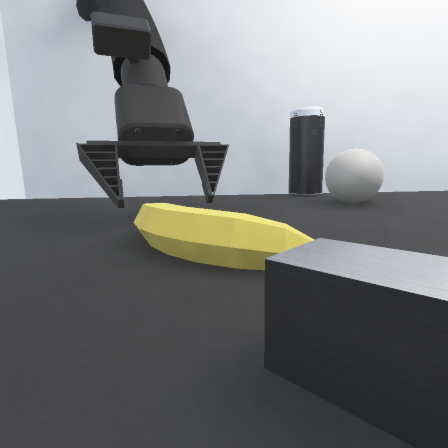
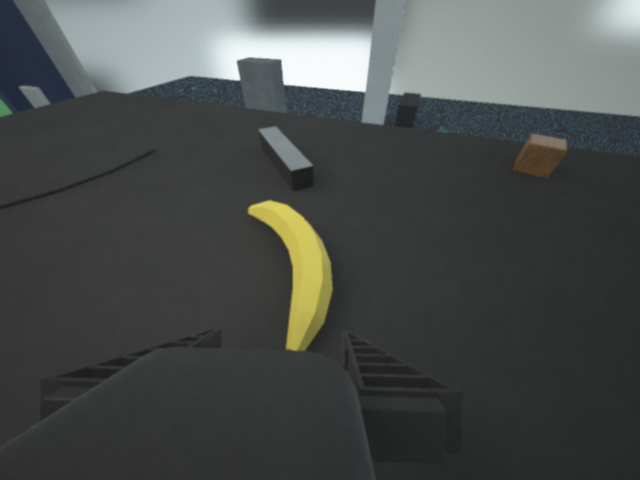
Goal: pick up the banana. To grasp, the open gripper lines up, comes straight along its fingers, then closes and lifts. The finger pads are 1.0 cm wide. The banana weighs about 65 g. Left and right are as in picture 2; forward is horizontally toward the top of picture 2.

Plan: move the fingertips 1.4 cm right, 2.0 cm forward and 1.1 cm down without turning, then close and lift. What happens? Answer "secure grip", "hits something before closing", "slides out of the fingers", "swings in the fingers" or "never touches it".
secure grip

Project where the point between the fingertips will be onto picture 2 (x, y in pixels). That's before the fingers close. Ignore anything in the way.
(307, 315)

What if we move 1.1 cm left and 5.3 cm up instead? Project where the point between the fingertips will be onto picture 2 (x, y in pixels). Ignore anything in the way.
(239, 285)

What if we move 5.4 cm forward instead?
(289, 264)
